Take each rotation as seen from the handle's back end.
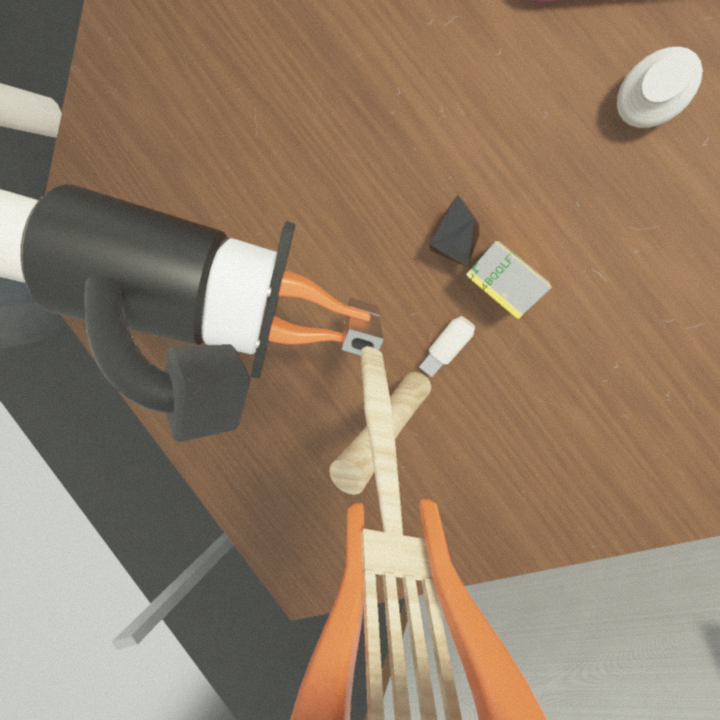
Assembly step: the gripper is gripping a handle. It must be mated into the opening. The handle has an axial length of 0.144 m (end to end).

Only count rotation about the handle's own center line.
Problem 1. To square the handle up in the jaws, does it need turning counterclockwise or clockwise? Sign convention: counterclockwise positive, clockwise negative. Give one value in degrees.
23
